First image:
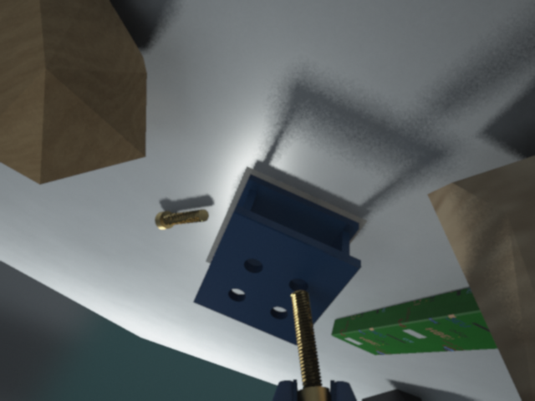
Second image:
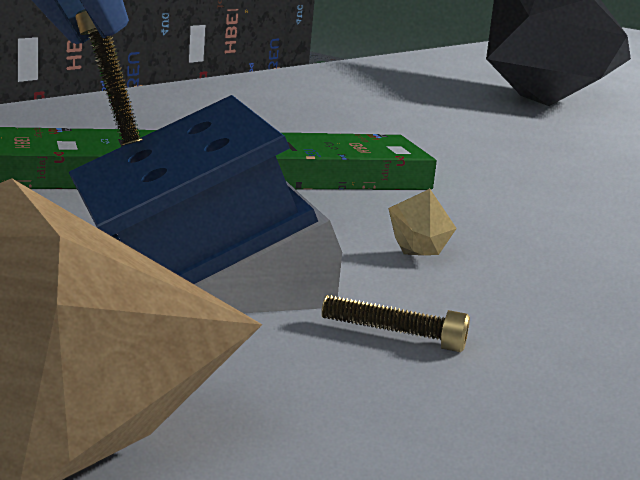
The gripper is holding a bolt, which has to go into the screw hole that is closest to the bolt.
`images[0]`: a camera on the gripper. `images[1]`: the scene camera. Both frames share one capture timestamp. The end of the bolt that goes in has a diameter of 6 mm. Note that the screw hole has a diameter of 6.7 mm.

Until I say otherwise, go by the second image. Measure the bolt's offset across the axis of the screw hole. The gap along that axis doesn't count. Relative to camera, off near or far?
Far

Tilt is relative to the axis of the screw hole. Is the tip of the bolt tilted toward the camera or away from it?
toward

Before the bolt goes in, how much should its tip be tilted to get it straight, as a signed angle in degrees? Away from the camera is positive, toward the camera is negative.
+20°

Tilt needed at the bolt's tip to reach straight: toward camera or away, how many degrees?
Away, 20°

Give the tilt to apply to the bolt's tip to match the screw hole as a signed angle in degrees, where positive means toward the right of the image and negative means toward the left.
+9°

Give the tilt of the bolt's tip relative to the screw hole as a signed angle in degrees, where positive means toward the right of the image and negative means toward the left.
-9°

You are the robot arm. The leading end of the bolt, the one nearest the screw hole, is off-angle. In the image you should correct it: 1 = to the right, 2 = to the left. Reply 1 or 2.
1
